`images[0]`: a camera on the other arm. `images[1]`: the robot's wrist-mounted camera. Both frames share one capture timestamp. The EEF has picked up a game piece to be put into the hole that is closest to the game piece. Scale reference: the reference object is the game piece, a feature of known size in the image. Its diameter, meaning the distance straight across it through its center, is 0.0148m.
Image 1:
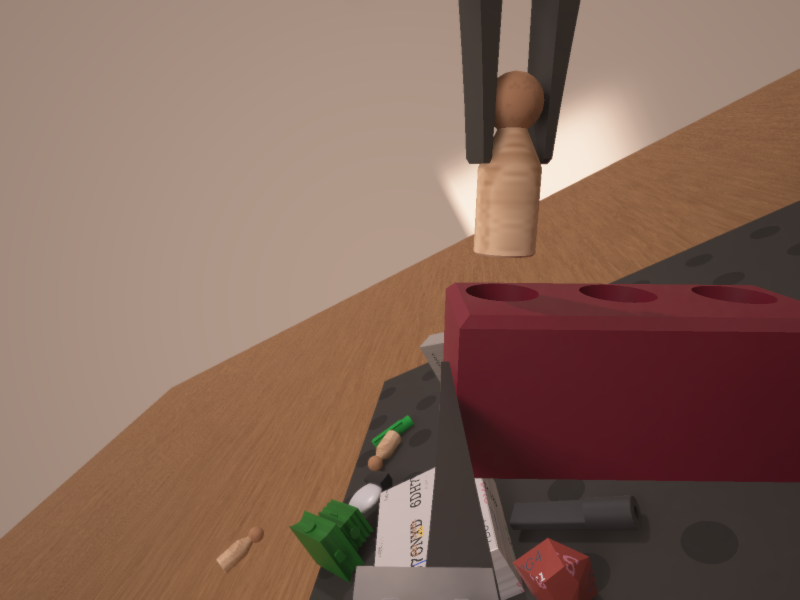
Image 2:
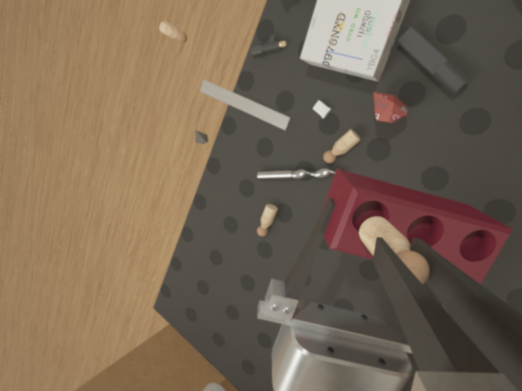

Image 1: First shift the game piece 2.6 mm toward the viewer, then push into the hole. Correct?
Not yet. That move goes the wrong way. Move the game piece 2.6 mm away from the viewer. Then slide it straight in.
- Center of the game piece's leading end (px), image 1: [503, 253]
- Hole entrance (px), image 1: [501, 291]
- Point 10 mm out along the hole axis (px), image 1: [504, 253]
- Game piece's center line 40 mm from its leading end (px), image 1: [515, 77]
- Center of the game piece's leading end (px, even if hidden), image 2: [374, 230]
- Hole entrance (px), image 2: [370, 218]
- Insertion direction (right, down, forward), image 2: [0.00, -0.32, 0.95]
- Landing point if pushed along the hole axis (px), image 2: [367, 222]
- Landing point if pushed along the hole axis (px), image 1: [501, 294]
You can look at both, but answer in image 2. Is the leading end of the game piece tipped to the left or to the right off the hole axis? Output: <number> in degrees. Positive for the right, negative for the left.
-1
